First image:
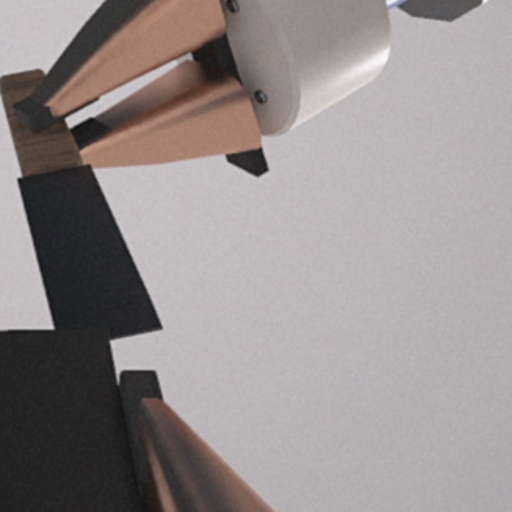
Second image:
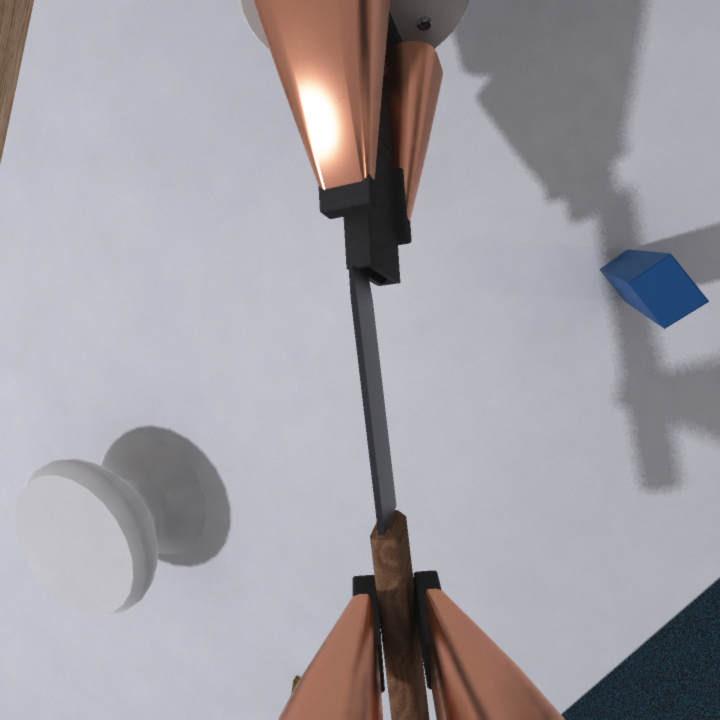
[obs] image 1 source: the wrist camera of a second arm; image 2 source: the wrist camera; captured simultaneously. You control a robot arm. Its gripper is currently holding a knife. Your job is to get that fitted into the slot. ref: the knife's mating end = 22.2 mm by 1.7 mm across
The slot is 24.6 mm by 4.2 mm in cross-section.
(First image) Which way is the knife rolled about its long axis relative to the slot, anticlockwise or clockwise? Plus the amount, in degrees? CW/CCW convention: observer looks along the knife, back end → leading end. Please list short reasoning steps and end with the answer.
Across its leading end, its midline runs from (59, 349) to (162, 328)
Matched to the slot, that would run from (59, 343) to (162, 334)
So it's rolled about 8° clockwise
Answer: clockwise, 8°
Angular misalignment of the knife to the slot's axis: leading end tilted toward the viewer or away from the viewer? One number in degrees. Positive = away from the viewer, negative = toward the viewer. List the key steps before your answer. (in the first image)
Leading end at (111, 338)
50 mm back along its center line: (67, 211)
If it were straight, that would be at (87, 213)
The difference has a component of 5.2 px toward the viewer
At about 3.24 px/mm, that's 5.2 / 3.24 = 1.6 mm
Its back end leans asin(1.6 / 50) = 2° that way, so its leading end points away from the viewer
Answer: 2
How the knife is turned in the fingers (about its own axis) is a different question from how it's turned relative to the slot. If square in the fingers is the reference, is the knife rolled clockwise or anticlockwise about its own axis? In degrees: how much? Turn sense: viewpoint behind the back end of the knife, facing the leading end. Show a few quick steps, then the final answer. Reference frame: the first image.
Across its leading end, its midline runs from (59, 349) to (162, 328)
Square in the fingers, that would run from (62, 358) to (160, 319)
So it's rolled about 12° anticlockwise
Answer: anticlockwise, 12°
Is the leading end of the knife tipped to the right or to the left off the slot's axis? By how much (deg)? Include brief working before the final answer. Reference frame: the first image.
Leading end at (111, 338)
50 mm back along its center line: (67, 211)
If it were straight, that would be at (87, 213)
The difference has a component of 19.6 px to the left
At about 3.71 px/mm, that's 19.6 / 3.71 = 5.3 mm
Its back end leans asin(5.3 / 50) = 6° that way, so its leading end points to the right
Answer: right, 6°
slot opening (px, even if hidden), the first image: (38, 345)
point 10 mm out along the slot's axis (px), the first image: (37, 314)
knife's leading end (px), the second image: (359, 270)
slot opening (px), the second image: (375, 276)
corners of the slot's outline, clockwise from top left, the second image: (354, 268), (368, 266), (393, 282), (381, 284)
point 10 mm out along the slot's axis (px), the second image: (377, 308)
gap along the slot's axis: 1.4 mm
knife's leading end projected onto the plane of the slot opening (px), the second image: (358, 265)
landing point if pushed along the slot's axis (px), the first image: (112, 343)
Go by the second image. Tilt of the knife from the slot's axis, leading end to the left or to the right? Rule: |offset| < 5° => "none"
none
